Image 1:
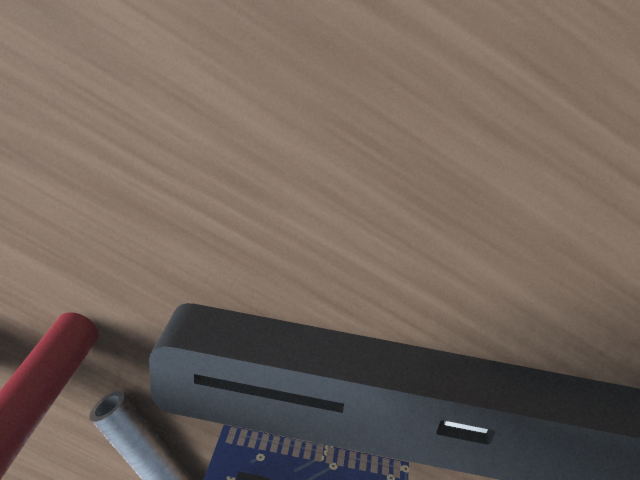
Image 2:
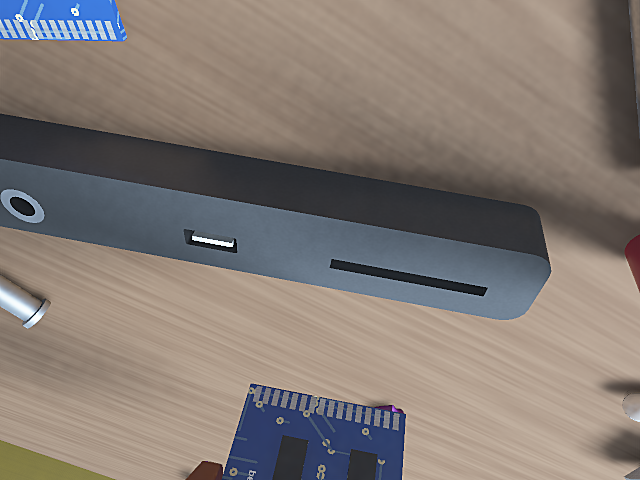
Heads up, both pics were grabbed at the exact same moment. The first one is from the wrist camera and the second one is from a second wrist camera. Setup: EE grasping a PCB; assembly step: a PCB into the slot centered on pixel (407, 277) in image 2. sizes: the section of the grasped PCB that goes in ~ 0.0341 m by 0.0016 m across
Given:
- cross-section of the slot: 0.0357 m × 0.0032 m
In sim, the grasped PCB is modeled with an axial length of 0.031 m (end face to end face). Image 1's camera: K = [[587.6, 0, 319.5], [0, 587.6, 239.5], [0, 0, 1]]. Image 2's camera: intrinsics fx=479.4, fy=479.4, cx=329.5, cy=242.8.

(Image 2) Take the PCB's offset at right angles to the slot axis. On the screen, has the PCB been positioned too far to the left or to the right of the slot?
It has been positioned too far to the left.
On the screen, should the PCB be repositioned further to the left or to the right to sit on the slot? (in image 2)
It should be repositioned further to the right.
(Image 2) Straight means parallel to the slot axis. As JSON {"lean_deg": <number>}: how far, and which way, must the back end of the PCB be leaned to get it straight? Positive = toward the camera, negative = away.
{"lean_deg": 2}
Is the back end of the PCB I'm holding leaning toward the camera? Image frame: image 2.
No.
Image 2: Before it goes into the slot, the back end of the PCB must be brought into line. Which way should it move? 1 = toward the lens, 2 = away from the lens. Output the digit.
1
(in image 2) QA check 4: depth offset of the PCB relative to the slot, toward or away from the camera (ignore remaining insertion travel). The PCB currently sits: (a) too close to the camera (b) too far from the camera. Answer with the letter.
b
